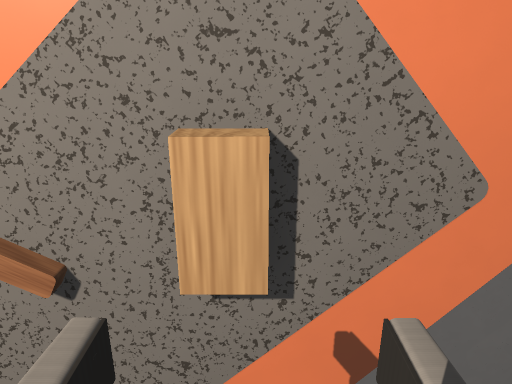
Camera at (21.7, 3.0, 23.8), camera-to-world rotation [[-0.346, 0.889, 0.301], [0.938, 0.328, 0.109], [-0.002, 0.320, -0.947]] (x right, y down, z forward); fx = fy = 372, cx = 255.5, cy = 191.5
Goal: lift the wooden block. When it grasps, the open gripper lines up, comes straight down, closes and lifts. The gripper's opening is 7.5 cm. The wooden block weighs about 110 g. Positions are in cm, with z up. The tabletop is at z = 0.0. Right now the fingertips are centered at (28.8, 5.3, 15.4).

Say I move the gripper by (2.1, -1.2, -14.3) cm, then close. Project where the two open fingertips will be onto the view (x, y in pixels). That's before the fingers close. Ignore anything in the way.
(166, 211) and (280, 211)

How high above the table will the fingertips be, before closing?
1.0 cm

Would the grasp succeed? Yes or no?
Yes

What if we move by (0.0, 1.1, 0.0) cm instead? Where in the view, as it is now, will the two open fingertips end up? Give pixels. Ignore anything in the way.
(149, 359) and (414, 360)

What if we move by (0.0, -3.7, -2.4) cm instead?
(28, 265) and (255, 265)

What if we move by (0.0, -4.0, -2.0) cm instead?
(10, 268) and (245, 269)

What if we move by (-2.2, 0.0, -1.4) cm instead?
(145, 257) and (396, 258)

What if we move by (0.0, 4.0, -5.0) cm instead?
(249, 289) and (428, 289)
